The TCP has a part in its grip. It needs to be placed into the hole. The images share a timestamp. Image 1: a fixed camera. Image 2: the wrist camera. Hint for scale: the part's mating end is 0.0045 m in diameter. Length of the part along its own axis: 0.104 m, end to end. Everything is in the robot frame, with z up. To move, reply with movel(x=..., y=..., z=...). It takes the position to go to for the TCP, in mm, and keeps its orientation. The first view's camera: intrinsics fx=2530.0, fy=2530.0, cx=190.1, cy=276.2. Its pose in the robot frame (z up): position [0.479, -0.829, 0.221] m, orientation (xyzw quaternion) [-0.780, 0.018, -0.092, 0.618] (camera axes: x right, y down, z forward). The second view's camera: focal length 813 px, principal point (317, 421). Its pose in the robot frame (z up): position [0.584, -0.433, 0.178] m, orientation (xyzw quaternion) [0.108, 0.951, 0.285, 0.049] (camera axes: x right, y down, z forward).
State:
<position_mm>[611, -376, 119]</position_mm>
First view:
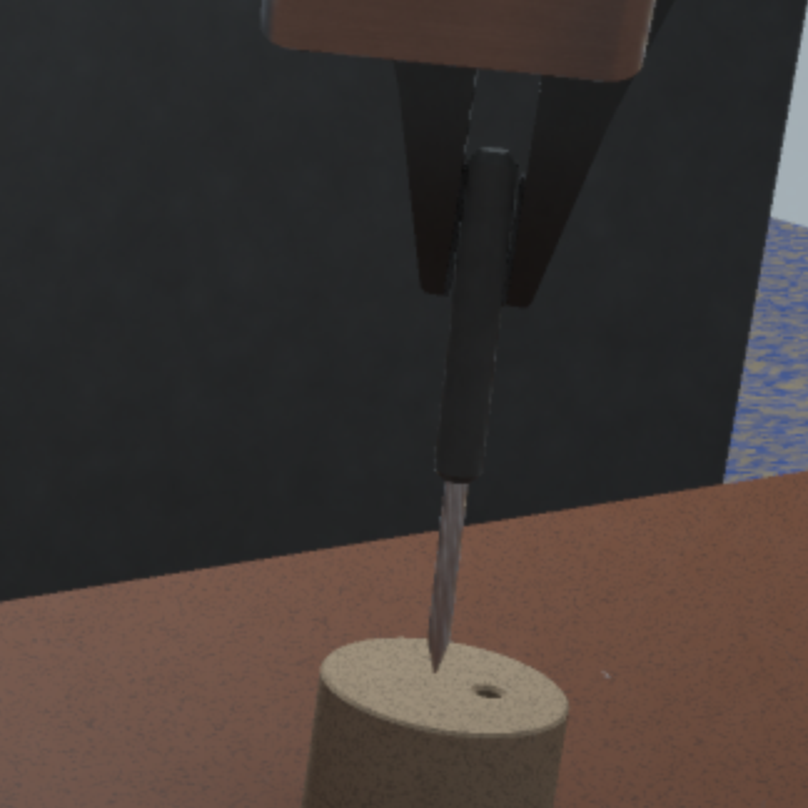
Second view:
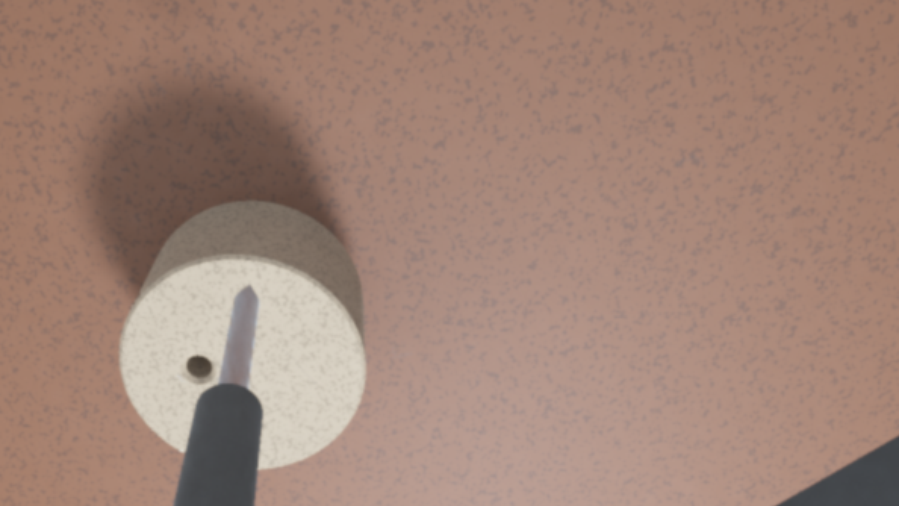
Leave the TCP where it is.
movel(x=611, y=-376, z=119)
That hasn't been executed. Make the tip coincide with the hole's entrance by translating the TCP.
movel(x=629, y=-356, z=108)
